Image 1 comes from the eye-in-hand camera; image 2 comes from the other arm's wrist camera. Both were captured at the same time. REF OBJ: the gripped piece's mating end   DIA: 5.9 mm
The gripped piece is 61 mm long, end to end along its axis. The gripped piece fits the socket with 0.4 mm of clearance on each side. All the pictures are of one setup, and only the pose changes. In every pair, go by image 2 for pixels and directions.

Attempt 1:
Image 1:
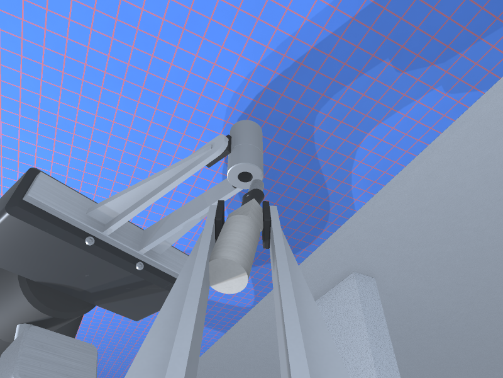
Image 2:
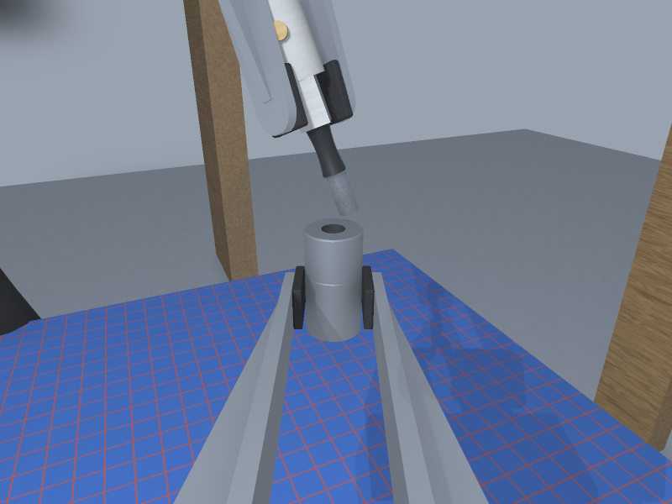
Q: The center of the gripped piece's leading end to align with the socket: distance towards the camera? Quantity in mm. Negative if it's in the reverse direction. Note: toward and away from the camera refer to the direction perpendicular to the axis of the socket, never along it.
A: 3.5

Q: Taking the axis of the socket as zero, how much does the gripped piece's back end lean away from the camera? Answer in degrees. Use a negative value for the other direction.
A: 5
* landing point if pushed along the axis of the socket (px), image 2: (349, 224)
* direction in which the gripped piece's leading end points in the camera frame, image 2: [0.35, 0.88, 0.32]
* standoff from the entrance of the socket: 3.7 mm

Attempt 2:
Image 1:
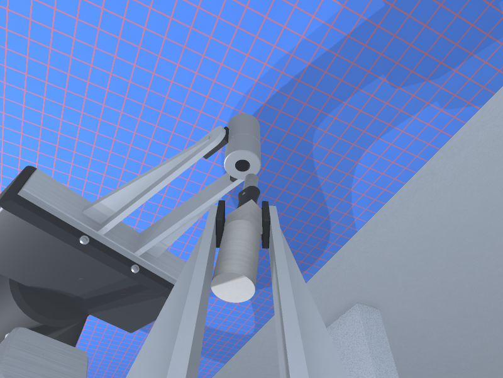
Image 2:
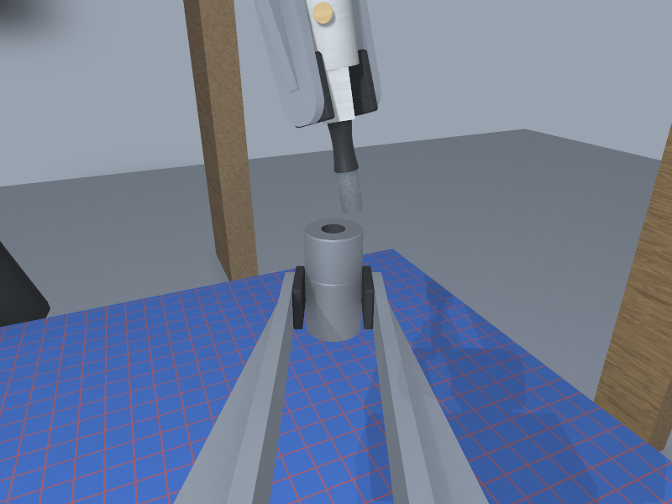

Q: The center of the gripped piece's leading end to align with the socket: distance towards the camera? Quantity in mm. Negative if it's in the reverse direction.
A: 1.0

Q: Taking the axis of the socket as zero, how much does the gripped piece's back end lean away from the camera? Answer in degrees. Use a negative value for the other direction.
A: 0
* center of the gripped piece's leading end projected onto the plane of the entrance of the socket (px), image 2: (352, 227)
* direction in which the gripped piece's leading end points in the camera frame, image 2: [0.15, 0.90, 0.41]
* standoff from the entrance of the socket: 5.1 mm

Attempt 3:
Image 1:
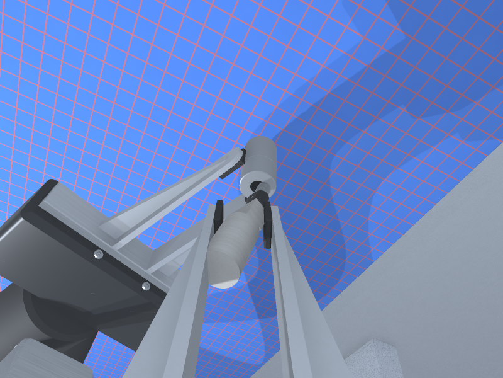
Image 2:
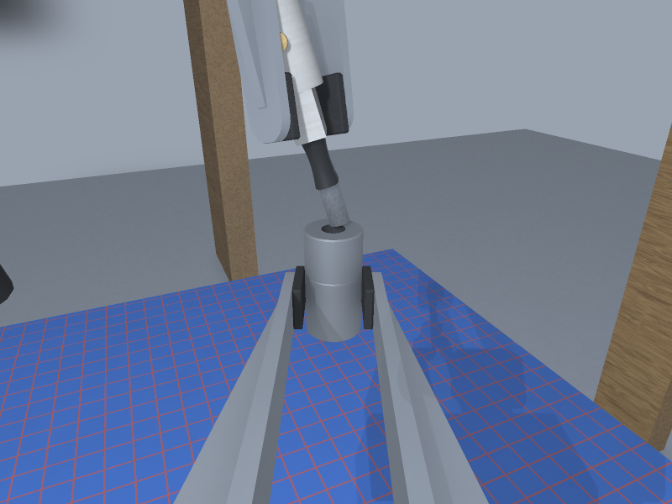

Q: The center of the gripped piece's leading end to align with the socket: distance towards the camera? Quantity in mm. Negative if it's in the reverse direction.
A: 2.5

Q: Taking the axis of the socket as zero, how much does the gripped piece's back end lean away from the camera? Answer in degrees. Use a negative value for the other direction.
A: -1
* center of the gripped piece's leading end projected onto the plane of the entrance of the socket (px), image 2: (339, 225)
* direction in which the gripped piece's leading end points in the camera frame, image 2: [0.29, 0.86, 0.42]
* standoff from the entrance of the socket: 1.0 mm

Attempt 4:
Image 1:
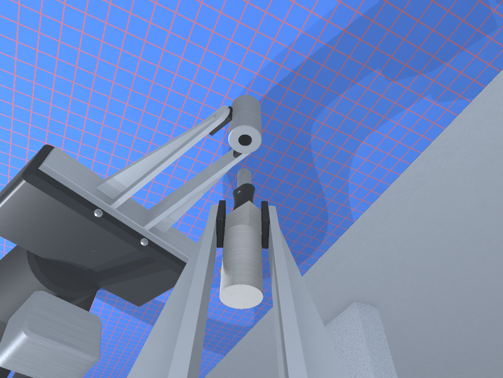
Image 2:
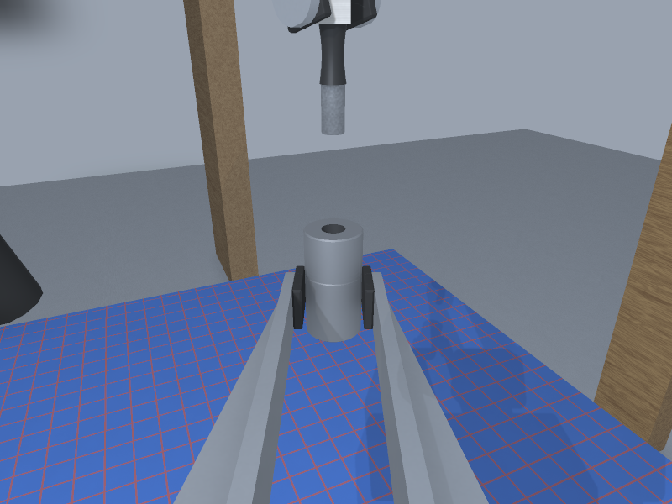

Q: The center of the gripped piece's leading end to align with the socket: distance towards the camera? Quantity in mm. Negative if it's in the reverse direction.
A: 0.0

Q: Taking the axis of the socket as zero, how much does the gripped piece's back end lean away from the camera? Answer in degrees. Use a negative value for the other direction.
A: 0
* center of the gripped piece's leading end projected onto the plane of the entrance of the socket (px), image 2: (333, 228)
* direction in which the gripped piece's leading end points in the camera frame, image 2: [0.00, 0.91, 0.42]
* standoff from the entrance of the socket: 26.0 mm
